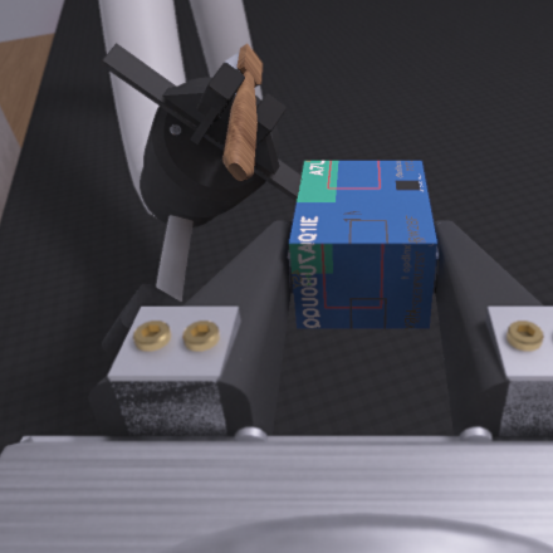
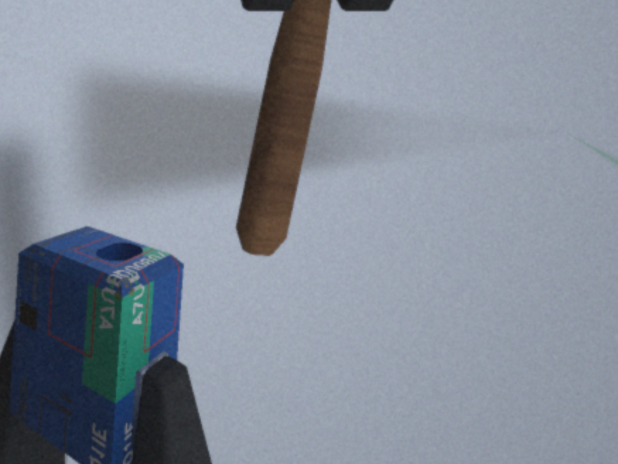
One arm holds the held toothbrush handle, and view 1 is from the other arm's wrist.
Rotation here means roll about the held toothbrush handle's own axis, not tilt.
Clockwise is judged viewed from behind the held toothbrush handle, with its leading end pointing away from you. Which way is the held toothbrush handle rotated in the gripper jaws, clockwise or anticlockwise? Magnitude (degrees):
anticlockwise, 21°
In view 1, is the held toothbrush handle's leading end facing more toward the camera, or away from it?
toward
